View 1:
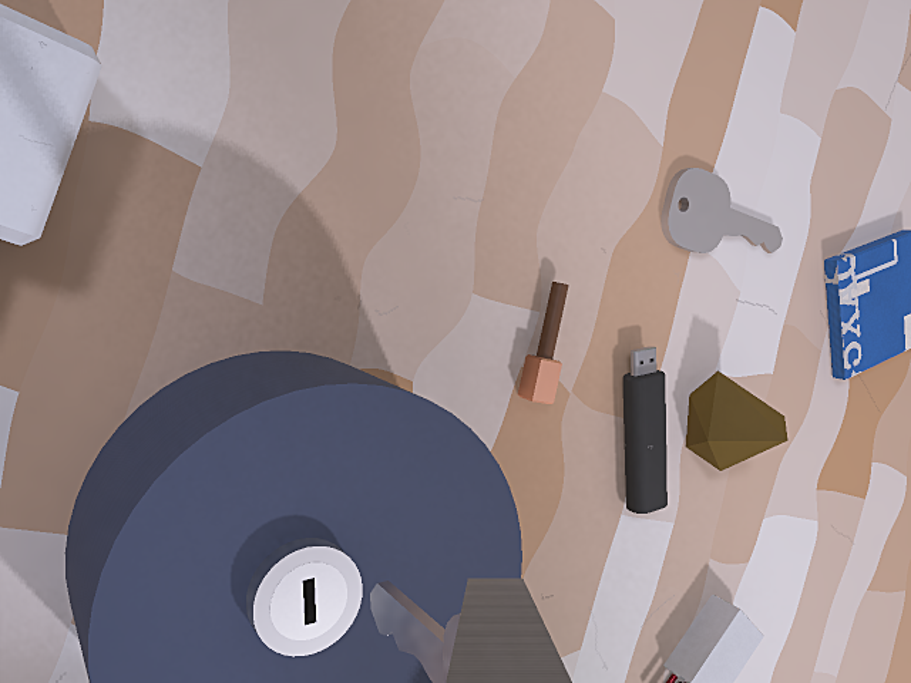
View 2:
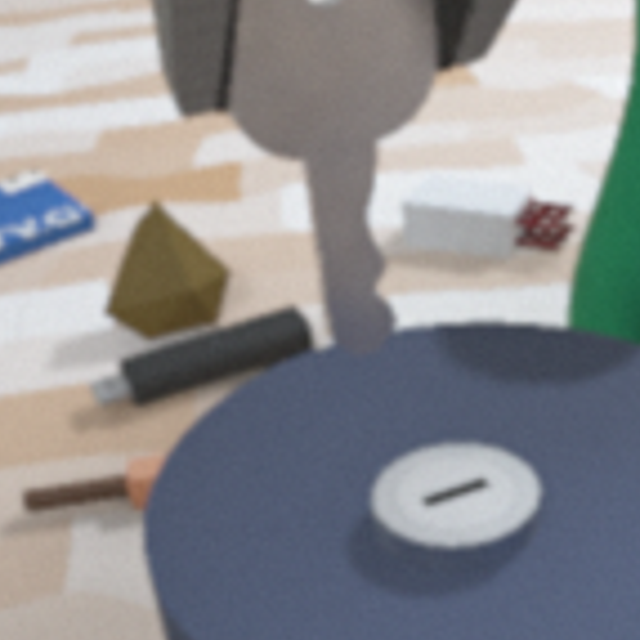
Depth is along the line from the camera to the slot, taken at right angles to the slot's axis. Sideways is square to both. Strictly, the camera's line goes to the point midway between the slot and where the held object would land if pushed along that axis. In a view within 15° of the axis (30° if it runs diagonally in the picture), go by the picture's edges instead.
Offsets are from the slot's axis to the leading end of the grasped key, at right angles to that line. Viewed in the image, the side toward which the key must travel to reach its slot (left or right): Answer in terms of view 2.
Right

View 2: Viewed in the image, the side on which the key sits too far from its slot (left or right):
Left

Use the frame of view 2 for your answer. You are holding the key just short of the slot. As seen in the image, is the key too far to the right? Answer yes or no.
No

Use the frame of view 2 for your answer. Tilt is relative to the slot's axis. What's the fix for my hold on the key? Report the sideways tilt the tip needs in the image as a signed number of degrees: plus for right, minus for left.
-2°

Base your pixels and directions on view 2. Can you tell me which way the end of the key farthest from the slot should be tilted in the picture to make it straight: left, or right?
Right

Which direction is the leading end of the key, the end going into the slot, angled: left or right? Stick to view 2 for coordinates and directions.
right
